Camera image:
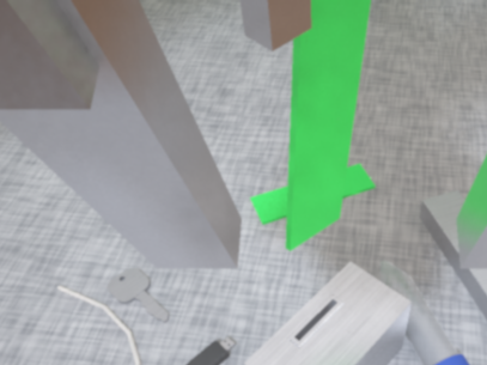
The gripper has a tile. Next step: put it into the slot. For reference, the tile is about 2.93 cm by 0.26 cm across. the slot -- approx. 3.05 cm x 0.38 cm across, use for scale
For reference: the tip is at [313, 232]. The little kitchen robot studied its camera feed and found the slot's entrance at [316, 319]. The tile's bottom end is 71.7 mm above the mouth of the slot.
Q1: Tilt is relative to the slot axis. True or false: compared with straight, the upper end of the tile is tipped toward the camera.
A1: False

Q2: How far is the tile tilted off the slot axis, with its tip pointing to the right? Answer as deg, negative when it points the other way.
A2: -8

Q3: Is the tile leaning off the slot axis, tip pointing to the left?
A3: yes

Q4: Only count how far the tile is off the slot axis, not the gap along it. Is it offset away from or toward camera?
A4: Toward

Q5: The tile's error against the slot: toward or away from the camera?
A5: Toward
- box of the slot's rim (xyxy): [293, 298, 337, 341]
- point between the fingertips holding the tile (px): [337, 0]
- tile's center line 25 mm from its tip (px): [318, 180]
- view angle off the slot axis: 31°
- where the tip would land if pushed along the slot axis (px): [322, 322]
